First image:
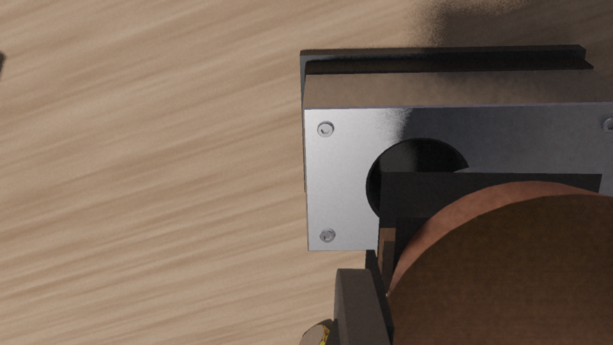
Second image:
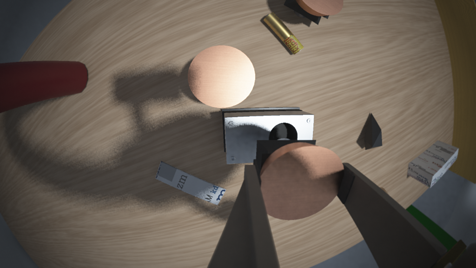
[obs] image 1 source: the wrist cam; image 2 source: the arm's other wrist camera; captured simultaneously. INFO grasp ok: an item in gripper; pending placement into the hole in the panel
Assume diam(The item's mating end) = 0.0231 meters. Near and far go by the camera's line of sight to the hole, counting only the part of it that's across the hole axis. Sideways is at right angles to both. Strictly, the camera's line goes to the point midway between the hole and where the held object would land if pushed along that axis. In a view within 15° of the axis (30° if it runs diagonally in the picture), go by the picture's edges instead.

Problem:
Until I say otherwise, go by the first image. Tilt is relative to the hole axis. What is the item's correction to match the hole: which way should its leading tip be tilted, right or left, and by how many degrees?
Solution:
Right, 4 degrees
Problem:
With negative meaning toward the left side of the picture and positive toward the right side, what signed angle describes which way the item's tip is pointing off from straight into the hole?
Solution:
-4°
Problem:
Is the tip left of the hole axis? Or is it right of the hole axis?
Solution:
Right
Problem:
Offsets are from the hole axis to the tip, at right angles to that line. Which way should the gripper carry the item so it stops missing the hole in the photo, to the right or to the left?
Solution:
It should carry it to the left.
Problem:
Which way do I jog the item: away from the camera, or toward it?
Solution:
away
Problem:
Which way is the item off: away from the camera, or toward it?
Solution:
toward
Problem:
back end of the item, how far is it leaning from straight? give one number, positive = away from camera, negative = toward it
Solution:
-4°
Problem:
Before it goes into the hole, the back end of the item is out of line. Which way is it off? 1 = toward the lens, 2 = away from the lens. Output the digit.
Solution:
1
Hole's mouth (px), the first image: (418, 186)
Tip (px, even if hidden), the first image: (465, 204)
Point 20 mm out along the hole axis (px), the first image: (429, 226)
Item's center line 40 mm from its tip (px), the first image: (523, 302)
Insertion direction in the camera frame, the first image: [0.03, -0.44, 0.90]
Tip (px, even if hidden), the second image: (280, 149)
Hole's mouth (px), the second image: (283, 137)
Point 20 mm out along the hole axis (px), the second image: (291, 144)
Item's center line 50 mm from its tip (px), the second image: (302, 186)
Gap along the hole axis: 18 mm
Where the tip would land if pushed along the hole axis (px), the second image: (274, 142)
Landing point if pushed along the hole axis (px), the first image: (451, 171)
